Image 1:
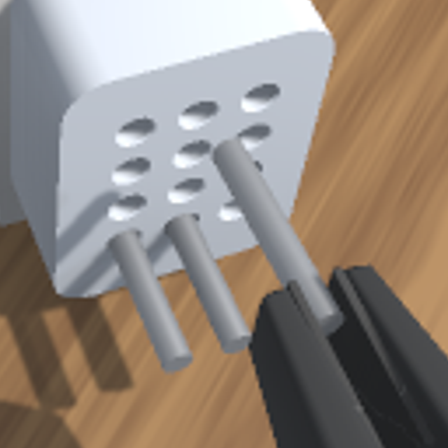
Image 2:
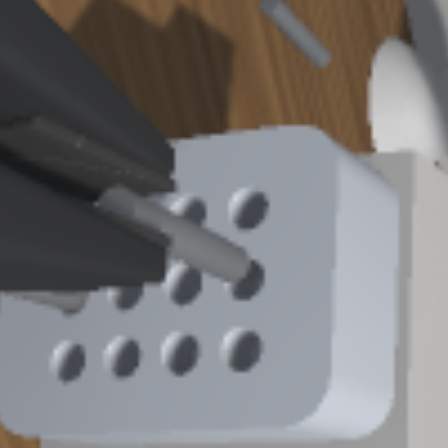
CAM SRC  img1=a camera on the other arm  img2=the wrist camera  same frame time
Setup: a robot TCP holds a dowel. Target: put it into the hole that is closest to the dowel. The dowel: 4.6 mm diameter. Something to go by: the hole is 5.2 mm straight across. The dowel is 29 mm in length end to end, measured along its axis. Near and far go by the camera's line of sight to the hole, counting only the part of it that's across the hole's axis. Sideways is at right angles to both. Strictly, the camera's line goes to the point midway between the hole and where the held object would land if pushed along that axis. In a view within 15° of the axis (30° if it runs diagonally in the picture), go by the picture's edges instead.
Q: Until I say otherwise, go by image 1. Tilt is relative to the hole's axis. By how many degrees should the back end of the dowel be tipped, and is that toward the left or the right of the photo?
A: 1.8°, toward the left.
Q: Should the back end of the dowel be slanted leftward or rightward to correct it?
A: It should be slanted leftward.
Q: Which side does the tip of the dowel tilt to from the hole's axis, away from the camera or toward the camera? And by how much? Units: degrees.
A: Away, 3.9°
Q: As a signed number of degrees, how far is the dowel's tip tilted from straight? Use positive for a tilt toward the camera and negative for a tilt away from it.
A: -3.9°
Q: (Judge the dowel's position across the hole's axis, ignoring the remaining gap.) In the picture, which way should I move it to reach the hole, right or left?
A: left
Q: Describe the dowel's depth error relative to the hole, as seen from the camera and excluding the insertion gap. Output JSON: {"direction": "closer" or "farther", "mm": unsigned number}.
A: {"direction": "closer", "mm": 2.8}
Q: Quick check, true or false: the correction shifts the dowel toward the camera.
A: False
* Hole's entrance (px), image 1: [198, 114]
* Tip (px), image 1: [227, 150]
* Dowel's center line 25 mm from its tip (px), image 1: [312, 301]
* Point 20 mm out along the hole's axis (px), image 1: [259, 233]
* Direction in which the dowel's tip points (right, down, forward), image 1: [-0.34, -0.70, 0.63]
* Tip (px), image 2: [232, 264]
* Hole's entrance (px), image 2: [244, 278]
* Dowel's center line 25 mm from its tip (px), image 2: [132, 216]
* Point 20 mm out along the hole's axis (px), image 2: [161, 245]
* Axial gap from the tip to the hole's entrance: 8.6 mm
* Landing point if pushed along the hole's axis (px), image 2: [265, 277]
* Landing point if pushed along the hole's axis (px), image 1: [201, 101]
